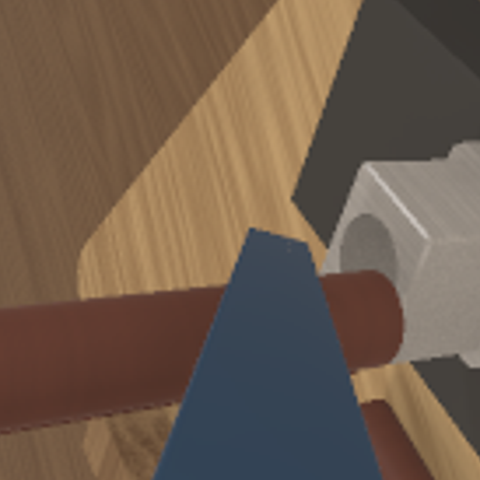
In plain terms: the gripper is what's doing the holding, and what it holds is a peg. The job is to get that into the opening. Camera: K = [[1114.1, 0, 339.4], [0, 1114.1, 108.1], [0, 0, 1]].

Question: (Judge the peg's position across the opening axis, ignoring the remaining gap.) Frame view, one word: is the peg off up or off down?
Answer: down
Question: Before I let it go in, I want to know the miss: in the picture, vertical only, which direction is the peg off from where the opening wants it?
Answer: Down
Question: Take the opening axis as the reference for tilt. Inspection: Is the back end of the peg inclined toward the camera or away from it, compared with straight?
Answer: The back end is inclined 3° toward the camera.
